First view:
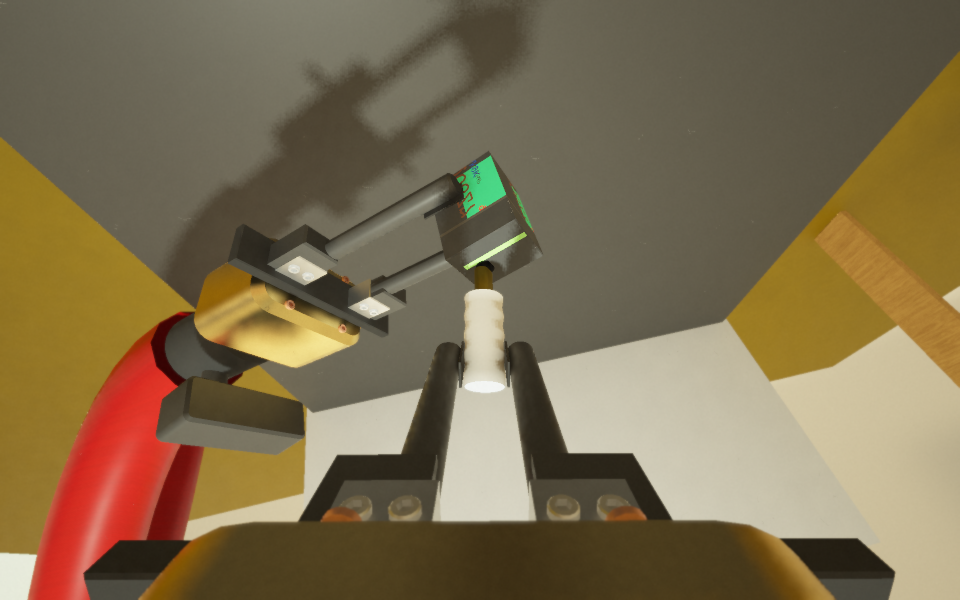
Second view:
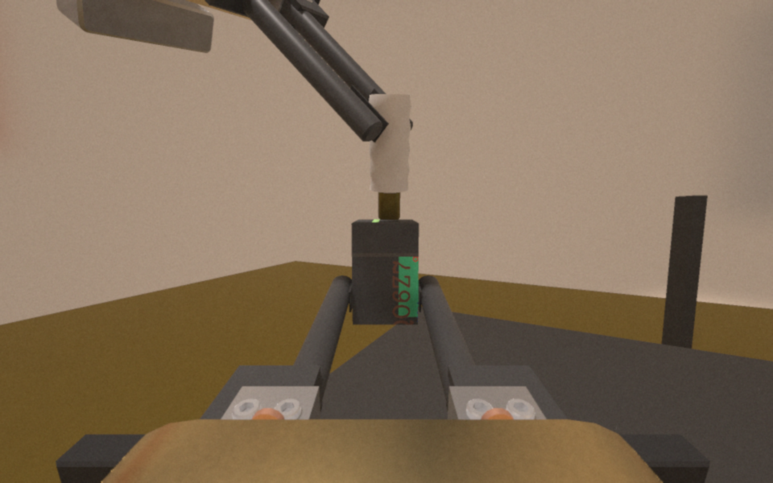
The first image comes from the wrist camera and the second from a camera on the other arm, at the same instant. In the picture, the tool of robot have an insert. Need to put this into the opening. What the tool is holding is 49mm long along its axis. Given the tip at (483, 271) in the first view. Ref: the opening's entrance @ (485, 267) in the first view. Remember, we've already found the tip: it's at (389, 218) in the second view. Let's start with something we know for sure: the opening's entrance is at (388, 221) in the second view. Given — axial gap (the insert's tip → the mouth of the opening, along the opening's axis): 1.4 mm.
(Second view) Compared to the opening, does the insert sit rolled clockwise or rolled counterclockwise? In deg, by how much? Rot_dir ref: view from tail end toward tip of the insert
3 degrees clockwise
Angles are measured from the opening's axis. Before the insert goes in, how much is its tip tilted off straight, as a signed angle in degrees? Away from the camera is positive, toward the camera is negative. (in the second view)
+15°
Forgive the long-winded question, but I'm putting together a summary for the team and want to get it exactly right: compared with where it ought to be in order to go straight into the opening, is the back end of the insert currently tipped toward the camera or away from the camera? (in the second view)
Toward
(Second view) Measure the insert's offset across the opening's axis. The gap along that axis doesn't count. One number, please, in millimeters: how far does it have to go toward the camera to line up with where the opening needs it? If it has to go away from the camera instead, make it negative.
-1.4 mm
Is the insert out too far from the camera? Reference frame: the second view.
No
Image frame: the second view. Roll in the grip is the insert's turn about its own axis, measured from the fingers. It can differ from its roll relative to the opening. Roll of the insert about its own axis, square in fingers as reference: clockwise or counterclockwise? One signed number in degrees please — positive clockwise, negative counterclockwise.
-26
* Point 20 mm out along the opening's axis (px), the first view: (497, 305)
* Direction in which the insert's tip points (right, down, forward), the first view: [0.00, -0.89, 0.46]
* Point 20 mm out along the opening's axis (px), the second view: (388, 175)
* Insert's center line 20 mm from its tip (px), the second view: (389, 172)
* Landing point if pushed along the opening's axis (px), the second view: (389, 221)
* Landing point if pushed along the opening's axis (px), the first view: (482, 269)
